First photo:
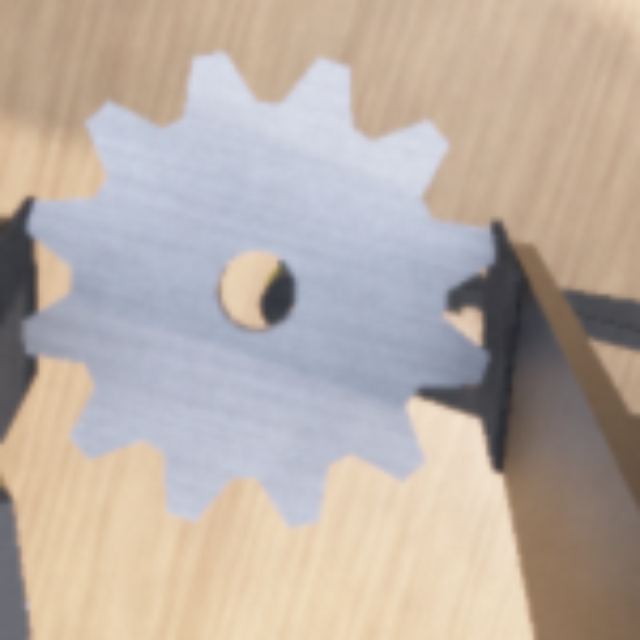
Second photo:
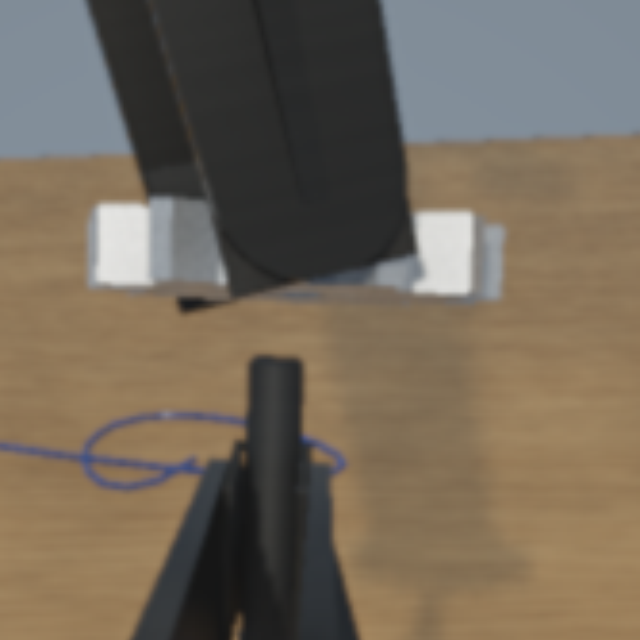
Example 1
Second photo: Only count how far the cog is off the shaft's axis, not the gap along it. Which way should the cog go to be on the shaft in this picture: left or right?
left
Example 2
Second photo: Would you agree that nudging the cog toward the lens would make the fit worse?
No
